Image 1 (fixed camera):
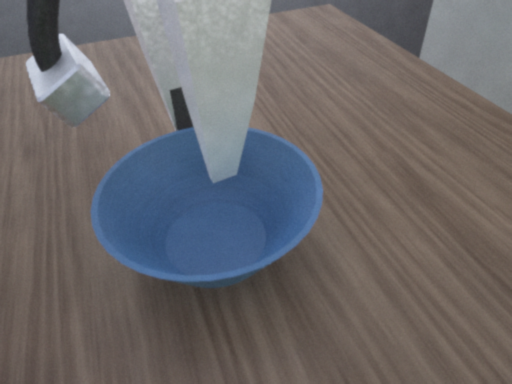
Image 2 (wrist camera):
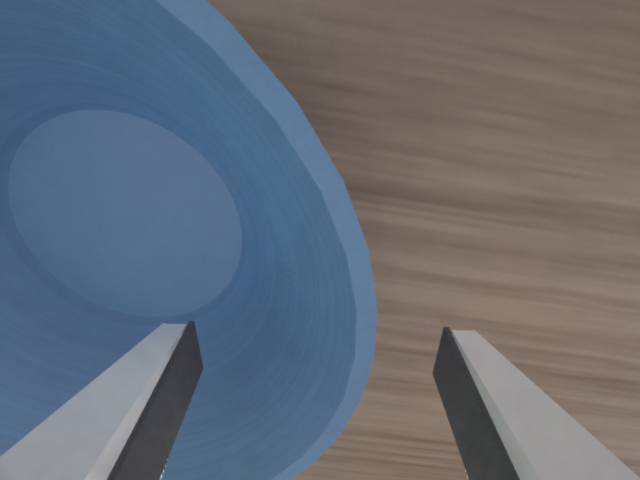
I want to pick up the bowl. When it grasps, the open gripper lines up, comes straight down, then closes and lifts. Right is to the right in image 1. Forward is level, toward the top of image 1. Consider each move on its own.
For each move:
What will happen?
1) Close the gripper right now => It swings in the fingers, since they grip too far from its center of mass.
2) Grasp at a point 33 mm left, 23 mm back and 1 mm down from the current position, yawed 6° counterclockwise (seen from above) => It swings in the fingers, since they grip too far from its center of mass.
